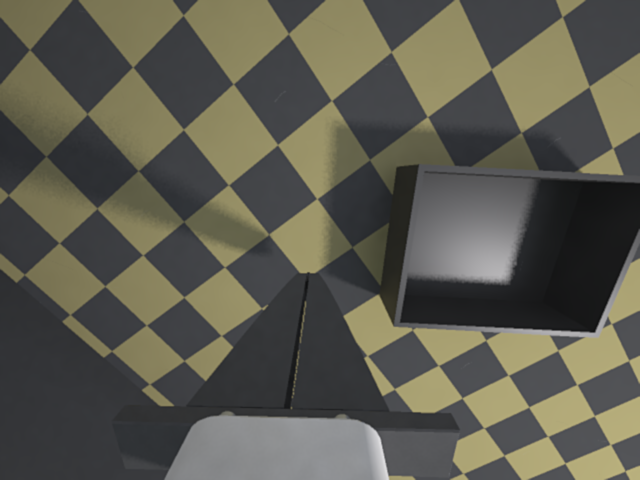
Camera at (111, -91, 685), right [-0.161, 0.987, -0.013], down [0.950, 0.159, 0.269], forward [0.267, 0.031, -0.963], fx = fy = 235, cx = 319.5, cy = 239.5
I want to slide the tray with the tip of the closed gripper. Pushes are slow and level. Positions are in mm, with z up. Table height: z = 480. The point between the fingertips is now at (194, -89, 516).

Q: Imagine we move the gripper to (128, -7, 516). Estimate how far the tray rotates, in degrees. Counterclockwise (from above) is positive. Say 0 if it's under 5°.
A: -12

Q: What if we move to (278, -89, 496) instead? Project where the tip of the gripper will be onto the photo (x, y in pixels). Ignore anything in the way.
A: (296, 352)

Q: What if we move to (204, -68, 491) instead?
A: (331, 283)
